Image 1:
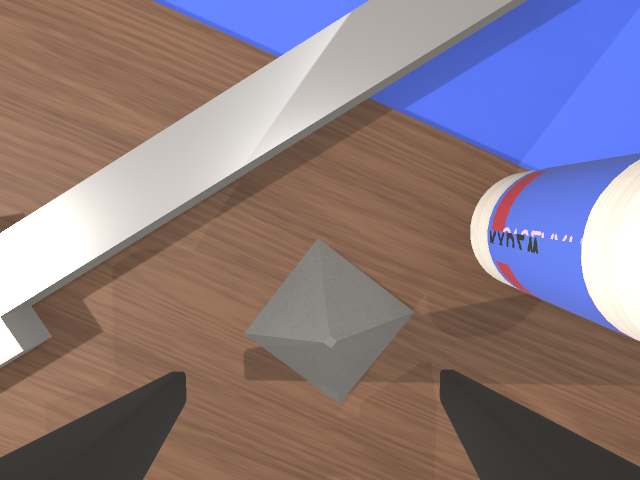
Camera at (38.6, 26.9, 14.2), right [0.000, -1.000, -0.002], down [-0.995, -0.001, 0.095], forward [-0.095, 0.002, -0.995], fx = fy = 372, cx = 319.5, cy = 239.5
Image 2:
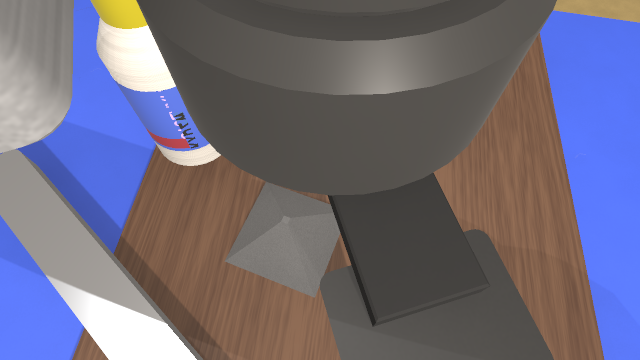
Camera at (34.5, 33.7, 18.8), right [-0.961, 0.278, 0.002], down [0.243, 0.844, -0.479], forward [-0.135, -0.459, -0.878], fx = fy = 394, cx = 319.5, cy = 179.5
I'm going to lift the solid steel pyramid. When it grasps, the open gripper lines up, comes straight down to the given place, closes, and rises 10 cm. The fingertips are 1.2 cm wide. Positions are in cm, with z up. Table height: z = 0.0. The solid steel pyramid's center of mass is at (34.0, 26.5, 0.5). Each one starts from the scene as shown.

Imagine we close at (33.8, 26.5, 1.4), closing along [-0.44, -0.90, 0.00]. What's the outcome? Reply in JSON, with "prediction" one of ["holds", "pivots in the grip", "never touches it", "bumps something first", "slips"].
{"prediction": "slips"}

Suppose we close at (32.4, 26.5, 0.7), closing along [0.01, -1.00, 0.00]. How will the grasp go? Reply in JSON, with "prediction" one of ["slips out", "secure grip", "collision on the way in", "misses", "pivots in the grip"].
{"prediction": "slips out"}
